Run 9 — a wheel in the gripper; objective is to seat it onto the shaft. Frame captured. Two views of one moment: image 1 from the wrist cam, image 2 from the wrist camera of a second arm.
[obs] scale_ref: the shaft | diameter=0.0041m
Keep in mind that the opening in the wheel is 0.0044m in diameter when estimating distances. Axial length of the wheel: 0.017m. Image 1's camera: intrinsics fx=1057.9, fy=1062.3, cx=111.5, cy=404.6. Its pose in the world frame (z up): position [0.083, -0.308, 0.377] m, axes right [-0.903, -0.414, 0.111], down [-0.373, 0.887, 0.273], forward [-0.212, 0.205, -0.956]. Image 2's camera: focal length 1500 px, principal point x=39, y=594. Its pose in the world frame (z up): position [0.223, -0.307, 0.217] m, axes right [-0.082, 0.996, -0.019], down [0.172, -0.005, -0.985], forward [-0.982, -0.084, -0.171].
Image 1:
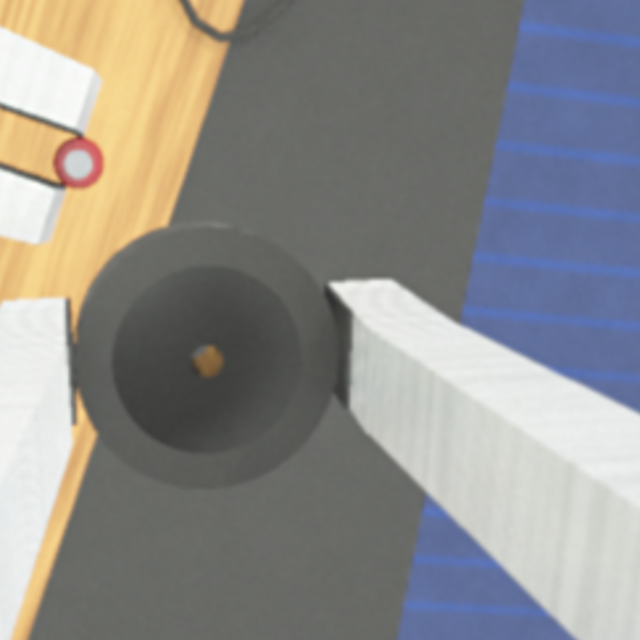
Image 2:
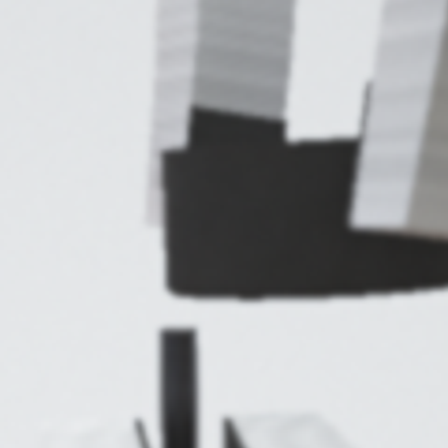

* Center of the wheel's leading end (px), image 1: x=193, y=343
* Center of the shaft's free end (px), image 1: x=78, y=164
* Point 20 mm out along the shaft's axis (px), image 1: x=78, y=165
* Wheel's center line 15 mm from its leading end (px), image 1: x=205, y=359
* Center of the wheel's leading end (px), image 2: x=320, y=287
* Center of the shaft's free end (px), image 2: x=178, y=328
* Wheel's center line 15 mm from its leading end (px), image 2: x=320, y=154
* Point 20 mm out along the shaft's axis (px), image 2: x=176, y=121
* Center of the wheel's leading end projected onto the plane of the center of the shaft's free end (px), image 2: x=320, y=302
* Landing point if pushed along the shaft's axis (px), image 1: x=192, y=341

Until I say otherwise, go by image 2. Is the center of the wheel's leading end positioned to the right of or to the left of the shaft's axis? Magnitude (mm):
Right, 15.3 mm

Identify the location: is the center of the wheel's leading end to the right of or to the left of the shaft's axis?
Right

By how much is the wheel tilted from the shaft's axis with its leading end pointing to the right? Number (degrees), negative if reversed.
1.0

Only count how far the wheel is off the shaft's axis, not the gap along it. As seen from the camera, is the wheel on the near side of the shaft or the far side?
far

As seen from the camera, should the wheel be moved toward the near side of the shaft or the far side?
near
